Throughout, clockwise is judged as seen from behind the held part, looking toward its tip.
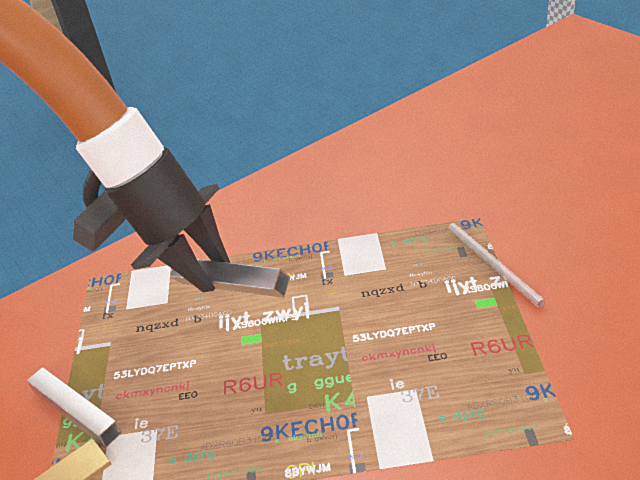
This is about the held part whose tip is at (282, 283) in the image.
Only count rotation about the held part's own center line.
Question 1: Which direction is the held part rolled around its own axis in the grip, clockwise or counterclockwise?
clockwise
